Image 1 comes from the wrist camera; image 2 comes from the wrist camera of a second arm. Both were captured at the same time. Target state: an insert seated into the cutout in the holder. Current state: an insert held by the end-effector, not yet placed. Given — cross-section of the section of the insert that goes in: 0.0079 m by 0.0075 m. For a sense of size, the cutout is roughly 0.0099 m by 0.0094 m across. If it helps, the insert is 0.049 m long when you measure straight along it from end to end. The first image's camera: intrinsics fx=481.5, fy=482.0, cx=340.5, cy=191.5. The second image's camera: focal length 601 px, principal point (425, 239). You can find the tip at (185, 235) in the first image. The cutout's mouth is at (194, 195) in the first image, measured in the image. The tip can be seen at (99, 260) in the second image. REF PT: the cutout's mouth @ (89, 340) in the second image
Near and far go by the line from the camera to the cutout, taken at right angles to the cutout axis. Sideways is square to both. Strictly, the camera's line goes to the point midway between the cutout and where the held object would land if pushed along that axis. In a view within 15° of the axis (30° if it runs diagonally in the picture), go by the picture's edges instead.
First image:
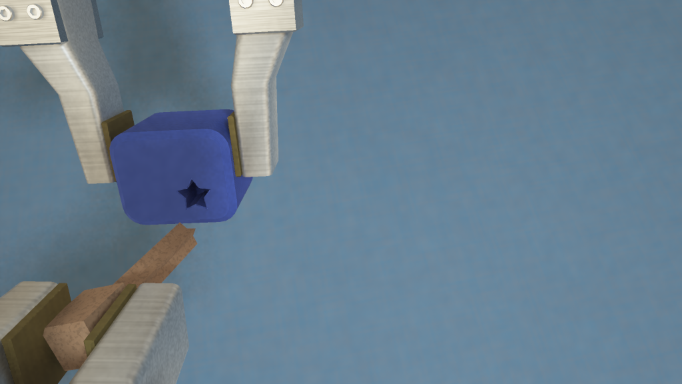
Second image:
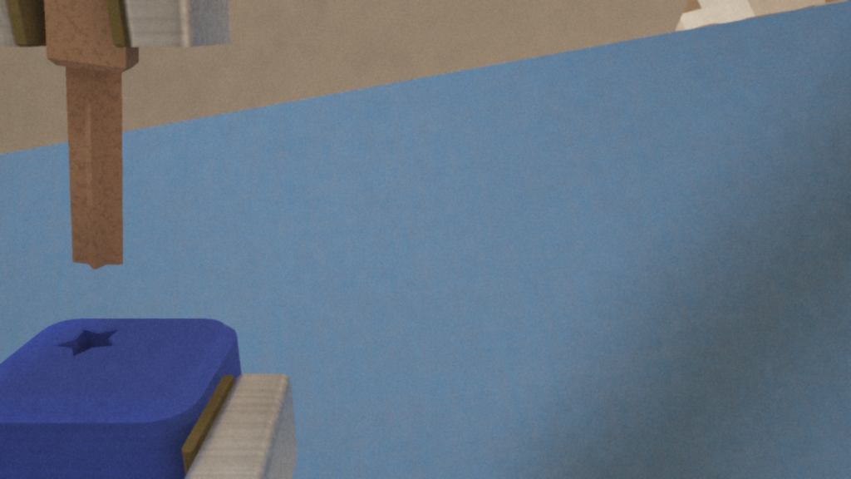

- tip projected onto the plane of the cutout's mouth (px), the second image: (111, 320)
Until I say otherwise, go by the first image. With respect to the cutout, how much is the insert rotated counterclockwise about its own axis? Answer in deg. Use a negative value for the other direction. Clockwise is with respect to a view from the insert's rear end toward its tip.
14
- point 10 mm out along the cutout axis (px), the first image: (183, 208)
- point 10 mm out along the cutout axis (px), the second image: (77, 286)
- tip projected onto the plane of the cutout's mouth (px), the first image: (197, 217)
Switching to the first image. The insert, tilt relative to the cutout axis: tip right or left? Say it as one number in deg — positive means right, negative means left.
9
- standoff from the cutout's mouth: 12 mm
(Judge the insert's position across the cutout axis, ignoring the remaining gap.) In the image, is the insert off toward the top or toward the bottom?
Bottom
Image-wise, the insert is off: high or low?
Low
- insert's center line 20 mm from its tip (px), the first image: (148, 272)
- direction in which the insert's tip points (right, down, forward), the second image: [-0.16, 0.93, 0.32]
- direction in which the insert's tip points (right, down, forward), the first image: [0.17, -0.38, 0.91]
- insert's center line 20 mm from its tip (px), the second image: (97, 149)
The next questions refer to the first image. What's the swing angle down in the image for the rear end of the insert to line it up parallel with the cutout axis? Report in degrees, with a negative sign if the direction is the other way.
-1
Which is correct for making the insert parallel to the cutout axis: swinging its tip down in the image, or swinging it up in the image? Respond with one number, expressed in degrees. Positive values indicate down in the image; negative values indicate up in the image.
1
